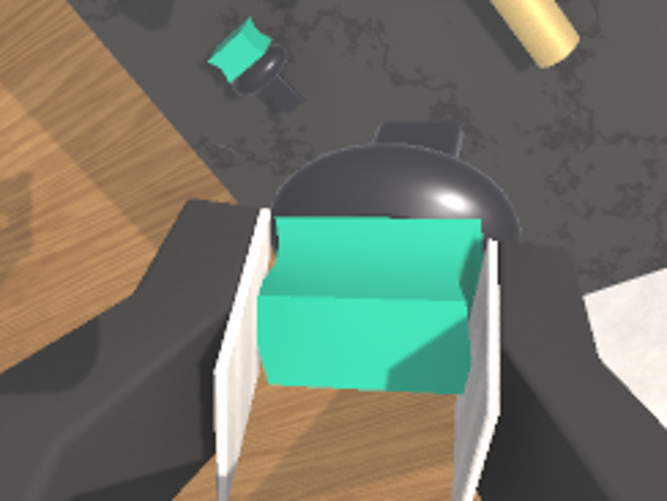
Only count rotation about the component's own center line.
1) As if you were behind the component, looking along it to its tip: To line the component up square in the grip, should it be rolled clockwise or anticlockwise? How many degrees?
clockwise, 13.5°
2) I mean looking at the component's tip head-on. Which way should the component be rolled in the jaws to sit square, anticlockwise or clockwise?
anticlockwise
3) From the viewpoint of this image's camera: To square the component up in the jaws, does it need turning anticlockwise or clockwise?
clockwise
